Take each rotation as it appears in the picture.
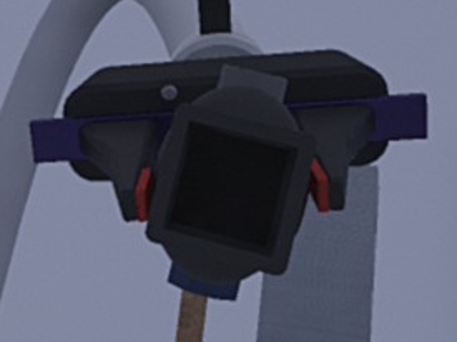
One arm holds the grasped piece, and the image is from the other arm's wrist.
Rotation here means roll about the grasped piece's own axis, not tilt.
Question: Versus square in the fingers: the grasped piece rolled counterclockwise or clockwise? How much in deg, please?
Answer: 17.8 deg clockwise
